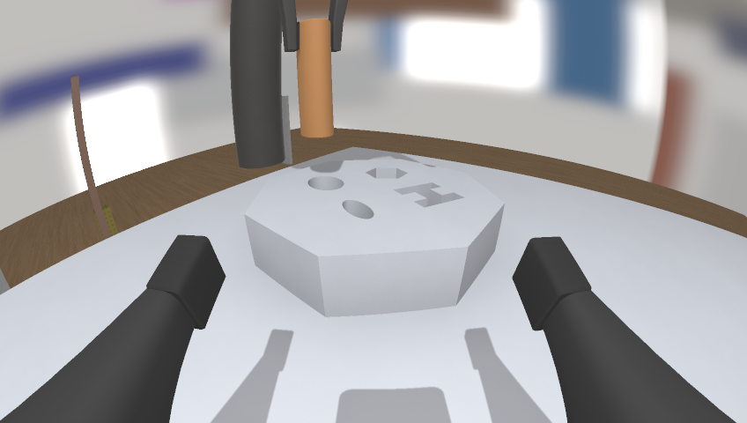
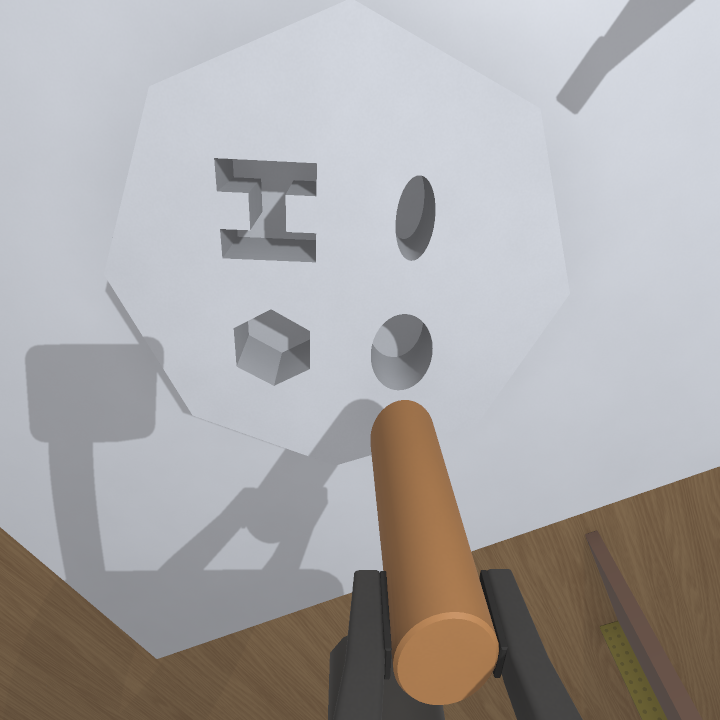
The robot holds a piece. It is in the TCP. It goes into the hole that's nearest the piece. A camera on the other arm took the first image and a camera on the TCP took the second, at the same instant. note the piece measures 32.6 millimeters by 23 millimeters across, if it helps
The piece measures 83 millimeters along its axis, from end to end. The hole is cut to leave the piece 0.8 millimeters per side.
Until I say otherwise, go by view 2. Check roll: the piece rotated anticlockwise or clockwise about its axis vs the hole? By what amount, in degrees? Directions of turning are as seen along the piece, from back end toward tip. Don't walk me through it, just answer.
3 deg anticlockwise
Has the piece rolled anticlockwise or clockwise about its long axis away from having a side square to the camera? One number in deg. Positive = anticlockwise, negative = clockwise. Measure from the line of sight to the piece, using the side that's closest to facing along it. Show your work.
Across its tip, its midline runs from (372,437) to (431,436)
Square to the camera, that would run from (373,442) to (431,431)
So it's rolled about 11° clockwise
Final answer: -11
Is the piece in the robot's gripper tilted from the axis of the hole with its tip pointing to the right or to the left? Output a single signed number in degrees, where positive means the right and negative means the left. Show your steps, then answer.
Tip at (402,437)
50 mm back along its center line: (423,545)
If it were straight, that would be at (419,548)
The difference has a component of 4.5 px to the right
At about 3.68 px/mm, that's 4.5 / 3.68 = 1.2 mm
Its back end leans asin(1.2 / 50) = 1° that way, so its tip points to the left
Final answer: -1
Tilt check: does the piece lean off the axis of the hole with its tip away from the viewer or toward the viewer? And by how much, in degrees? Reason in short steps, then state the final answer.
If it were straight, the piece would be seen about 37° from end-on
It's seen about 37° from end-on
Its back end leans 37 - 37 = 0°
Final answer: 0 deg
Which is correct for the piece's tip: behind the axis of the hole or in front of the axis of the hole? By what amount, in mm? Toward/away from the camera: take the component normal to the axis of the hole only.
16.3 mm behind
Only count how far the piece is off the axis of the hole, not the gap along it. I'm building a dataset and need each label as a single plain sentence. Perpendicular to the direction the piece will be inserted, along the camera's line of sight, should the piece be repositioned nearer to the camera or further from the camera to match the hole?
It should be repositioned nearer to the camera.
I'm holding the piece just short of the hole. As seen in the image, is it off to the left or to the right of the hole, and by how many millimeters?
To the left, 5.2 mm
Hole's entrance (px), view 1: (325,182)
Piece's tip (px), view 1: (317,134)
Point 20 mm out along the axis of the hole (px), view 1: (324,155)
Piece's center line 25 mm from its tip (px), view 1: (315,101)
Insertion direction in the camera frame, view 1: [0.00, 0.91, 0.41]
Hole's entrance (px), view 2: (401,353)
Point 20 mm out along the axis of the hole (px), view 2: (406,379)
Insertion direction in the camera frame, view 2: [-0.02, -0.49, 0.87]
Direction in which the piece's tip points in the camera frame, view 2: [-0.04, -0.48, 0.88]
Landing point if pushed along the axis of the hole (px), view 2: (394,390)
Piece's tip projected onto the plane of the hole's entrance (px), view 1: (319,176)
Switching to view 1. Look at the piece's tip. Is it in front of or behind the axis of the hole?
Behind
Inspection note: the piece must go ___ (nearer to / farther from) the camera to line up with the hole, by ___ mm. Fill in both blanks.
Nearer to, 16.6 mm
